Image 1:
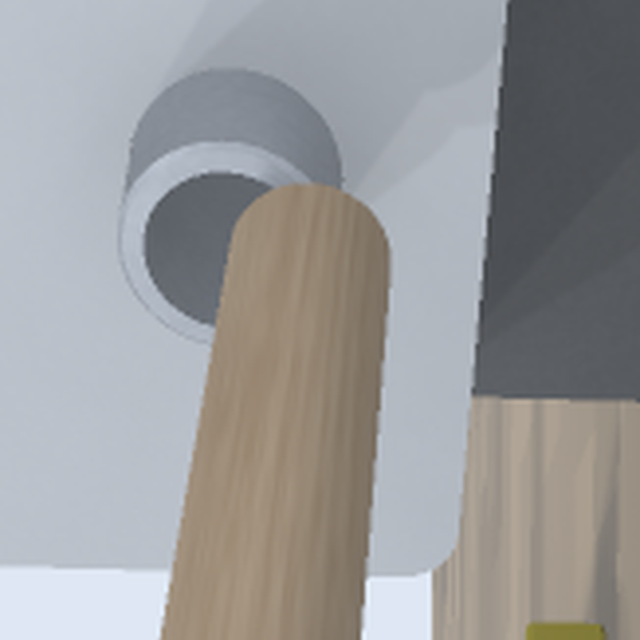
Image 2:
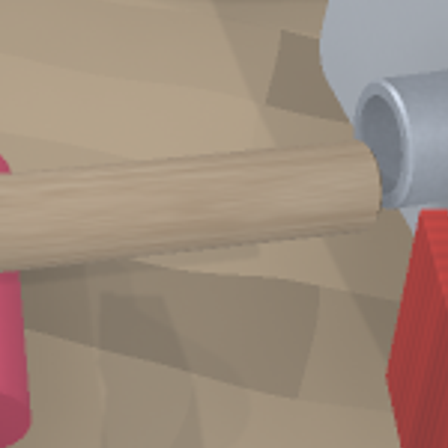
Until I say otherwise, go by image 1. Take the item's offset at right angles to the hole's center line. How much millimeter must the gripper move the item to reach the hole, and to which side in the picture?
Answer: 5.4 mm to the left

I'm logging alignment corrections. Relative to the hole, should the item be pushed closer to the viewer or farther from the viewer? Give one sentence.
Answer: It should be pushed farther from the viewer.

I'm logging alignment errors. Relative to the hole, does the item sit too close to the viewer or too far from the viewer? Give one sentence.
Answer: It sits too close to the viewer.

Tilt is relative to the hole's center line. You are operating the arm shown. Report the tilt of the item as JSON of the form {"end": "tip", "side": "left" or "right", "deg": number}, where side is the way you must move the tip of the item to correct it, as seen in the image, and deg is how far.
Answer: {"end": "tip", "side": "left", "deg": 2}

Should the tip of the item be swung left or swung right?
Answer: It should be swung left.

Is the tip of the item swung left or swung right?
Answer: It's swung right.
